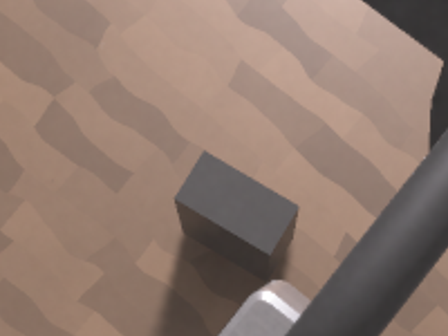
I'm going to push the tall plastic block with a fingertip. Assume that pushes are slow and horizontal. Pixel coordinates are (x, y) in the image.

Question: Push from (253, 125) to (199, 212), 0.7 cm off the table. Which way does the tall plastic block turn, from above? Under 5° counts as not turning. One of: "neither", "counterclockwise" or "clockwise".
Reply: counterclockwise
